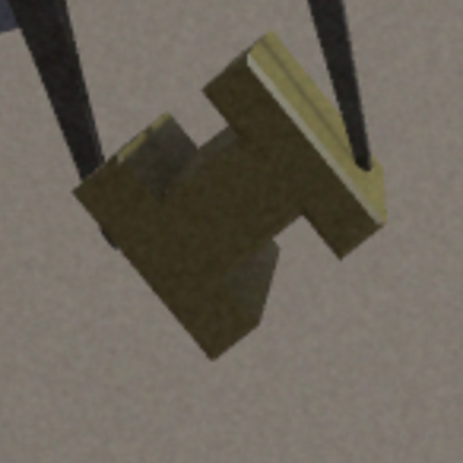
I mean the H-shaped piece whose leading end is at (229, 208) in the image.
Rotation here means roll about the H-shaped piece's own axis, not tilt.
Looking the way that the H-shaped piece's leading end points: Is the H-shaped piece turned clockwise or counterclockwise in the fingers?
clockwise

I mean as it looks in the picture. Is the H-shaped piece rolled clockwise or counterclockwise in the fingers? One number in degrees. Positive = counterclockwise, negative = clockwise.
21

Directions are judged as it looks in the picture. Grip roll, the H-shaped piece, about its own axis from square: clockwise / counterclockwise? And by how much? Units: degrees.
21° counterclockwise

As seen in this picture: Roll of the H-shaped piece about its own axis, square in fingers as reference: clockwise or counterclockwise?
counterclockwise

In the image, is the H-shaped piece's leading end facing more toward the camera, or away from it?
toward
